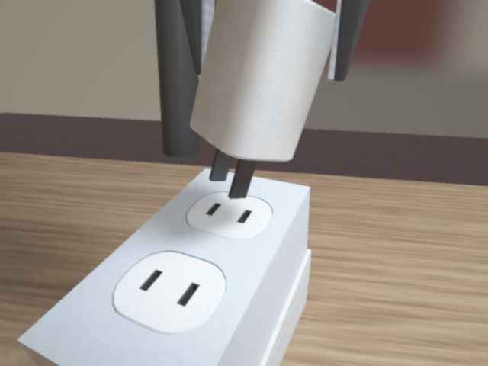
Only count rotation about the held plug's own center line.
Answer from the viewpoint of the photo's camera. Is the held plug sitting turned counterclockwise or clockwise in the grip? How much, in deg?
Clockwise, 29°
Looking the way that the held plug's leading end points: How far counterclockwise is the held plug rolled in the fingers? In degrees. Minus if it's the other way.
-29
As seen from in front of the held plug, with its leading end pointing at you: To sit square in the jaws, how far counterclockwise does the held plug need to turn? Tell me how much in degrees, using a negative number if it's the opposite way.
-29
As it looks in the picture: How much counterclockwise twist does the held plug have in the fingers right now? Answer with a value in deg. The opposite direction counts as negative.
-29
